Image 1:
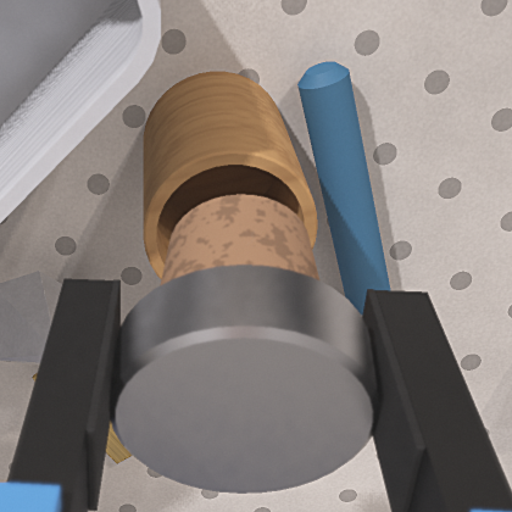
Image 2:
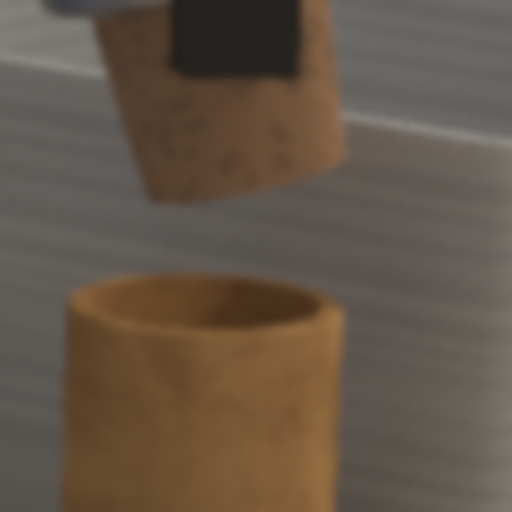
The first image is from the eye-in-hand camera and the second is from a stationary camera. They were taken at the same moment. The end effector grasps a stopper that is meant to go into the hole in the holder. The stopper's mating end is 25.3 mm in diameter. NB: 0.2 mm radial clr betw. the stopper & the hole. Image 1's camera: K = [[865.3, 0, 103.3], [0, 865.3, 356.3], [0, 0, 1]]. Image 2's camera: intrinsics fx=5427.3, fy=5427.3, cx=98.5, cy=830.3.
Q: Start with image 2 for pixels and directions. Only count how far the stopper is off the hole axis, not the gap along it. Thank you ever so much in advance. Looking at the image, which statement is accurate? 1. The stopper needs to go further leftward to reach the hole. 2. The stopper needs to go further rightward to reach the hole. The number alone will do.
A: 1
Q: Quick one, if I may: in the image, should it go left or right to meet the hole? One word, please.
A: left
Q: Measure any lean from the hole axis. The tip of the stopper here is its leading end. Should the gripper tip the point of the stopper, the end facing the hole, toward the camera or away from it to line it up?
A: Away from it
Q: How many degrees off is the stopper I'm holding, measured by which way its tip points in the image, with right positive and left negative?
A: 14°
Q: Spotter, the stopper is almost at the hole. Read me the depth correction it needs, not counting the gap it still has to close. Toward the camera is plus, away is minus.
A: +1 mm
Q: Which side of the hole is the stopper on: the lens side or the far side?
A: the far side
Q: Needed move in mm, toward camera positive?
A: 1 mm
